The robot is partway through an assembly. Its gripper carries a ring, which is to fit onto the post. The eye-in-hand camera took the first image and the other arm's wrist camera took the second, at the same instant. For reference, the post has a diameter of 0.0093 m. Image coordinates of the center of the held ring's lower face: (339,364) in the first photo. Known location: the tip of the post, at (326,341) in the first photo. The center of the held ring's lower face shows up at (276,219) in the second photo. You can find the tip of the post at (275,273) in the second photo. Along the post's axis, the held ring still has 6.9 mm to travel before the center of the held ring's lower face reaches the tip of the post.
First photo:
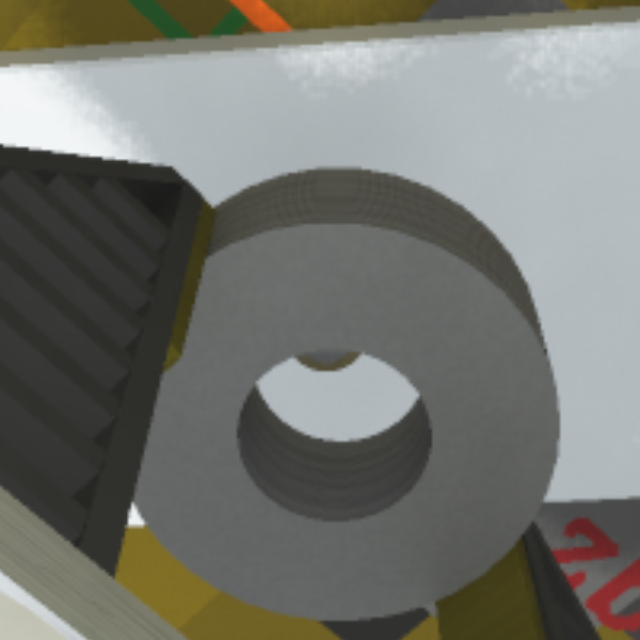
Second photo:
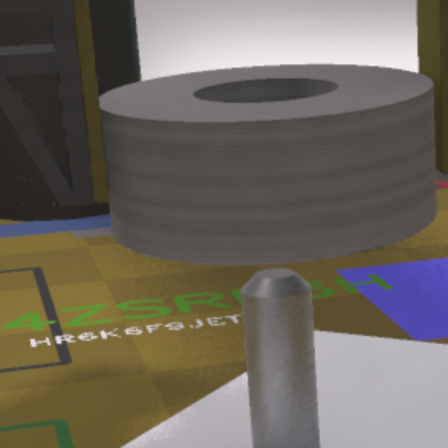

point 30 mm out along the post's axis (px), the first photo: (324,473)
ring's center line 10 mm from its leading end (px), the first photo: (336,406)

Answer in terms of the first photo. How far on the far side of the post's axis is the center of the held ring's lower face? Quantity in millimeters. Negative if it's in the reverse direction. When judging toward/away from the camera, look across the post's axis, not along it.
-0.3

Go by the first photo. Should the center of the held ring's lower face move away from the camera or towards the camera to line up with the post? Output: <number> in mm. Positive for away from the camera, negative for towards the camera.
0.3
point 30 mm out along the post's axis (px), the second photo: (259,38)
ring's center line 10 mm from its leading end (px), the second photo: (270,143)
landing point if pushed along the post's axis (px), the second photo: (279,270)
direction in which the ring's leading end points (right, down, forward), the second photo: [0.04, 0.92, 0.40]
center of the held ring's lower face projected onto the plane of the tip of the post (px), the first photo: (339,338)
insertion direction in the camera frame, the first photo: [0.01, -0.49, 0.87]

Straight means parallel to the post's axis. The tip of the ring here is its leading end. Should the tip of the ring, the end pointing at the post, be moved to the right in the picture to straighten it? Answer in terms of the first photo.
No
